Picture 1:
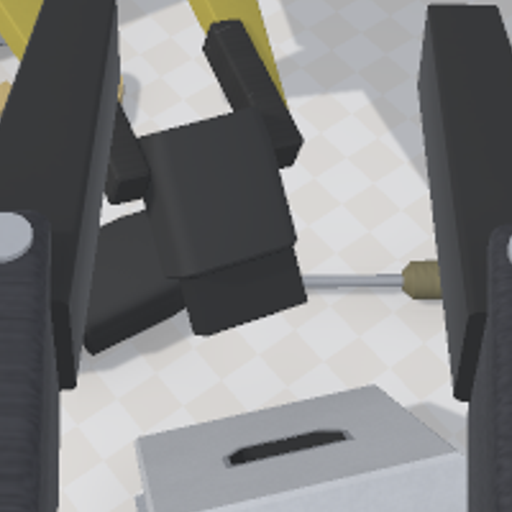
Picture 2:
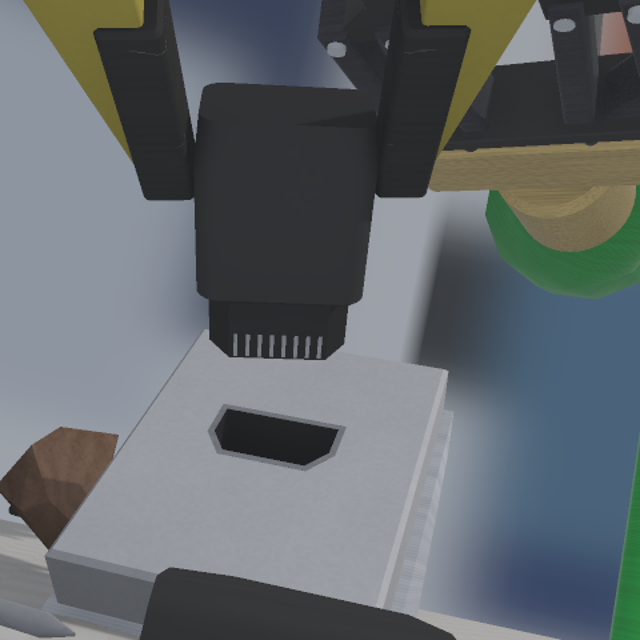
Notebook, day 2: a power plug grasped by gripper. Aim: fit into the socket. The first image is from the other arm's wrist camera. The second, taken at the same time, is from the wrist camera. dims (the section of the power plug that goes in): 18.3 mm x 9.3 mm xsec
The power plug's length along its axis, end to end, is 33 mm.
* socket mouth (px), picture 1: [285, 445]
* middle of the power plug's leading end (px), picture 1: [246, 318]
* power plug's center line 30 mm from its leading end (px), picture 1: [198, 137]
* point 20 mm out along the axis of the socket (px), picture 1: [261, 321]
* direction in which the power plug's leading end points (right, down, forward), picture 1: [0.26, 0.97, -0.02]
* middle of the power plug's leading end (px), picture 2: [277, 339]
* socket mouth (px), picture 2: [272, 437]
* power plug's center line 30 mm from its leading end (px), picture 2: [287, 126]
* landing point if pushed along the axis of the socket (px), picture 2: [279, 451]
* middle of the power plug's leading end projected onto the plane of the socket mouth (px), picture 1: [270, 445]
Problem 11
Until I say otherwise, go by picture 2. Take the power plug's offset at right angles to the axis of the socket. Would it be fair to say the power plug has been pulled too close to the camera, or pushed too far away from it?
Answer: pulled
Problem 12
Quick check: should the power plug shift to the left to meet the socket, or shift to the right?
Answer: It should shift to the left.
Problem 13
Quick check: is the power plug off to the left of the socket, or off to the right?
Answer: It's off to the right.
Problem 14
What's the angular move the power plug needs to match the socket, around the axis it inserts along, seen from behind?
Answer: 17.9 degrees clockwise
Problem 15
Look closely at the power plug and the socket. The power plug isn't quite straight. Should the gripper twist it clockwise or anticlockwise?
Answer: clockwise
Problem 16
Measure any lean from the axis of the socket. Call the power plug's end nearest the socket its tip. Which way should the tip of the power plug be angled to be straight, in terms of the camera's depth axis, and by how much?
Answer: Toward the camera, 2.0°
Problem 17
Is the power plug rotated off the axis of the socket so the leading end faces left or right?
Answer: left
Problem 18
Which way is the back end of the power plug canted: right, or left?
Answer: It's canted right.
